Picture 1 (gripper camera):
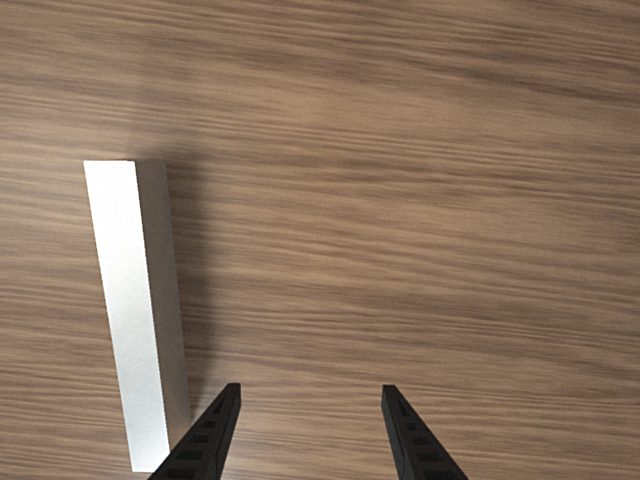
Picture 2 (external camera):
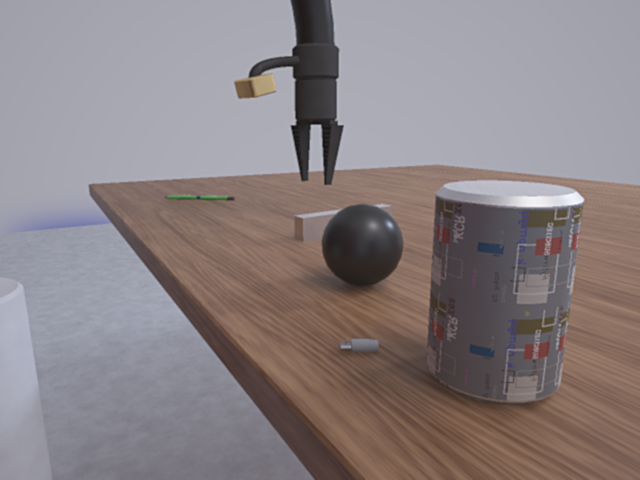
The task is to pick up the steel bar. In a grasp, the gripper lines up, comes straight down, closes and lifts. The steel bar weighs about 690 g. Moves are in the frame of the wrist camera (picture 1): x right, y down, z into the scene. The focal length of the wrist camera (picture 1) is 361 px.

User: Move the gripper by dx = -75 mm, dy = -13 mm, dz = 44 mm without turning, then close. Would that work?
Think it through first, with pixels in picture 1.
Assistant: Open fingertips: [110, 330] and [217, 332]
Their height above the table: 12 mm
Way in: clear.
The fingers overlap it by 18 mm from their tips.
Width at the pads: 19 mm
Once gripped, the pads press on it head-on.
Weight: about 690 g
Center of mass: [148, 319], 8 mm horizontally from the middle of where it's gripped
The pads can hold that.
Answer: Yes.
